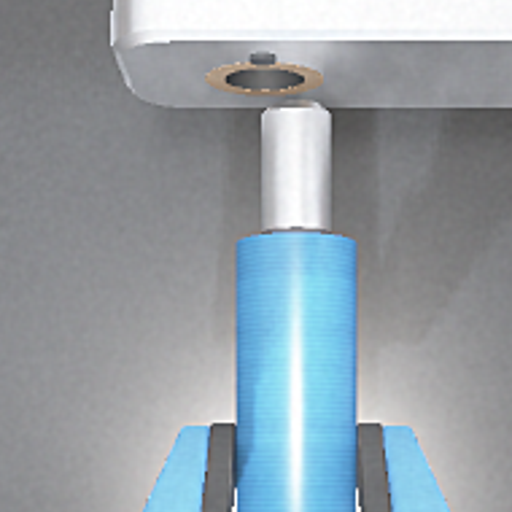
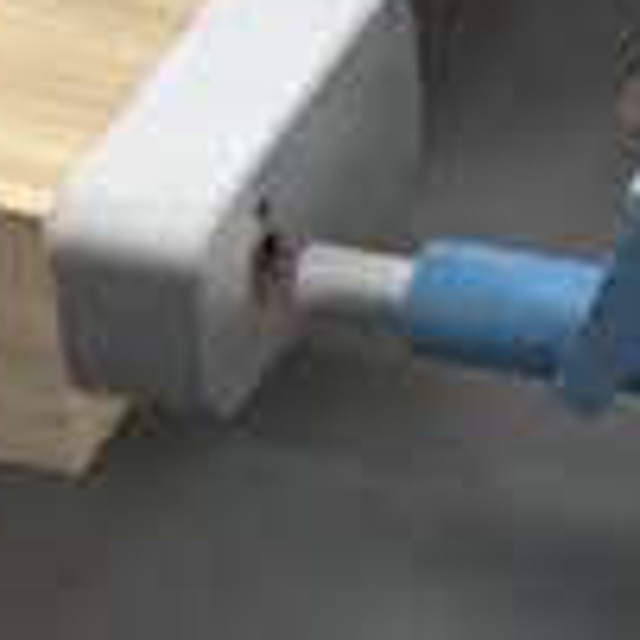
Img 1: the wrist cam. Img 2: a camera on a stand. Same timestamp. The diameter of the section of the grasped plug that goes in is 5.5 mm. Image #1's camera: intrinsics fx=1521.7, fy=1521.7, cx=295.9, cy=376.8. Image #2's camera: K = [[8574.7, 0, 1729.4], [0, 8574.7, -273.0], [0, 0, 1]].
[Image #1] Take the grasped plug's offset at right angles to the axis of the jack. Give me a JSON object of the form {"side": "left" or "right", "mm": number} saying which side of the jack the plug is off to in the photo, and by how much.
{"side": "right", "mm": 2}
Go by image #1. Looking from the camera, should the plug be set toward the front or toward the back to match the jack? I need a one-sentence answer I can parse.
It should be set toward the front.
